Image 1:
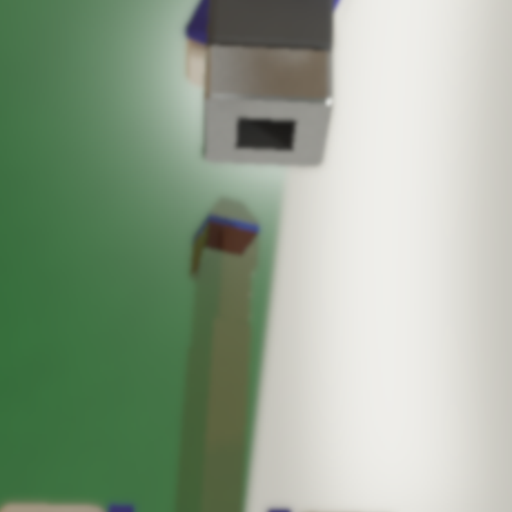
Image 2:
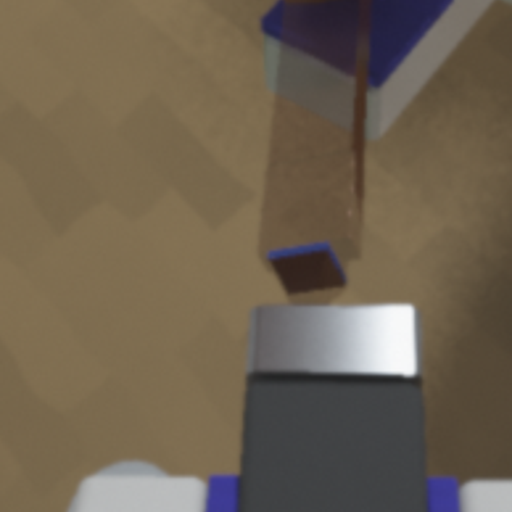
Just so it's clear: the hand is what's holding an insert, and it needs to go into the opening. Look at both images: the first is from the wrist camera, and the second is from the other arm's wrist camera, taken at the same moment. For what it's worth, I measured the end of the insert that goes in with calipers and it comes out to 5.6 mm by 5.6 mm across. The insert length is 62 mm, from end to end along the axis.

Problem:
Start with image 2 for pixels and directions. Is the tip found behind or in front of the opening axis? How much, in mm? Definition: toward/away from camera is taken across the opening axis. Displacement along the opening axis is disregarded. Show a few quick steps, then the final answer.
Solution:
Image 2: tip at (305, 304), opening at (334, 351)
Image 1: tip at (227, 203), opening at (265, 134)
Let g be the gap along the axis, d the offset away from image 2's camera, and s the offset to the right in image 2
s ≈ -2.6 mm
In image 2 it looks 4.0 mm out along the axis: 0.83 g - 0.56 d - 0.01 s = 4.0
In image 1 it looks -3.8 mm across the axis (right is positive): -1.0 d + 0.02 s = -3.8
Solving: g = 7.3 mm, d = 3.7 mm
Final answer: 3.7 mm behind
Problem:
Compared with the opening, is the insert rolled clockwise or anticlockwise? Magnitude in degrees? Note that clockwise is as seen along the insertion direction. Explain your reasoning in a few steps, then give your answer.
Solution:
Across its tip, its midline runs from (292, 306) to (318, 302)
Matched to the opening, that would run from (291, 304) to (318, 305)
So it's rolled about 18° clockwise
Final answer: 18 degrees clockwise
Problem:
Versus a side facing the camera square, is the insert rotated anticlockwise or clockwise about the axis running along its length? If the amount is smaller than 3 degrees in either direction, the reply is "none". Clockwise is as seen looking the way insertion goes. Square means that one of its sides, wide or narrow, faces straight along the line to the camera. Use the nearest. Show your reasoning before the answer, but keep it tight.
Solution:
Across its tip, its midline runs from (292, 306) to (318, 302)
Square to the camera, that would run from (291, 303) to (318, 305)
So it's rolled about 21° clockwise
Final answer: clockwise
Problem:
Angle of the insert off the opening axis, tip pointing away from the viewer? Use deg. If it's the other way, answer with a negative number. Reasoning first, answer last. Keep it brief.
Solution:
Tip at (305, 304)
30 mm back along its center line: (323, 65)
If it were straight, that would be at (312, 62)
The difference has a component of 2.5 px away from the viewer
At about 6.85 px/mm, that's 2.5 / 6.85 = 0.4 mm
Its back end leans asin(0.4 / 30) = 1° that way, so its tip points toward the viewer
Final answer: -1
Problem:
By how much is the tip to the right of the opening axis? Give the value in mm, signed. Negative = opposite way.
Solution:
-2.6
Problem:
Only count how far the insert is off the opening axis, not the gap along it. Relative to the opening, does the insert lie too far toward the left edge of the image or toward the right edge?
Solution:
It lies too far toward the left edge.
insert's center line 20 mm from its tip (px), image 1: (216, 376)
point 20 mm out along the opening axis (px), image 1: (259, 303)
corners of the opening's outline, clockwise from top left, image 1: (237, 117), (296, 120), (292, 151), (236, 148)
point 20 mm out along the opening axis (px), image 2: (337, 168)
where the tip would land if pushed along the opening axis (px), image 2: (303, 375)
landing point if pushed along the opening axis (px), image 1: (230, 145)
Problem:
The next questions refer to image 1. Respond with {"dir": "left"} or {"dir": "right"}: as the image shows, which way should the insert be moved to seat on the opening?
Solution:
{"dir": "right"}
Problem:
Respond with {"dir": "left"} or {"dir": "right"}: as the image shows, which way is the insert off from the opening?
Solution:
{"dir": "left"}
